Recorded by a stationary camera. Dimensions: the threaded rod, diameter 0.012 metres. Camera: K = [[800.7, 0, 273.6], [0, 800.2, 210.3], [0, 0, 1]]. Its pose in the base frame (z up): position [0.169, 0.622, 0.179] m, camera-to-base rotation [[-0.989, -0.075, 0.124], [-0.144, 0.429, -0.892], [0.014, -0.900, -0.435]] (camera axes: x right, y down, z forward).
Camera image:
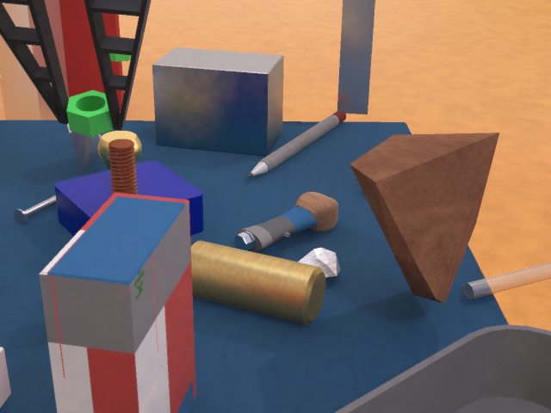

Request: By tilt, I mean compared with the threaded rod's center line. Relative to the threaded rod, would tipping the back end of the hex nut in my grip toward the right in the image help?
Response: Yes

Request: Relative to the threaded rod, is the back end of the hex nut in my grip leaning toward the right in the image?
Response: No

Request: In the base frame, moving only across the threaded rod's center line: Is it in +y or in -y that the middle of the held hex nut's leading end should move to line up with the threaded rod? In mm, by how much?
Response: -y, 8 mm

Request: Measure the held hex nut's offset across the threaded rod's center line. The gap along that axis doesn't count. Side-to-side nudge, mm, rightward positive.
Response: 11 mm

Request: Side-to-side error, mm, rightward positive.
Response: -11 mm

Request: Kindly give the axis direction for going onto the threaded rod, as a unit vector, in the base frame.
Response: [0.00, 0.00, -1.00]

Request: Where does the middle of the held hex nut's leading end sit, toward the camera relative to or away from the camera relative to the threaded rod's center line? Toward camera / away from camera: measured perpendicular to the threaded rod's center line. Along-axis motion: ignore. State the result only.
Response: Toward

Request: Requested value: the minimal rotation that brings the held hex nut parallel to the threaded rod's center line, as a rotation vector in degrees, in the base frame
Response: [14, 3, 0]

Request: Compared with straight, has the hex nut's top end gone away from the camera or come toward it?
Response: Toward

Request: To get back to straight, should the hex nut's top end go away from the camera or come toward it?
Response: Away
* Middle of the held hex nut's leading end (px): x=93, y=123
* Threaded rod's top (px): x=121, y=143
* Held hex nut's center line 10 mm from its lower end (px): x=90, y=103
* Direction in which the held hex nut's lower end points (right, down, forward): [-0.03, 0.77, 0.64]
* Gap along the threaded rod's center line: 12 mm
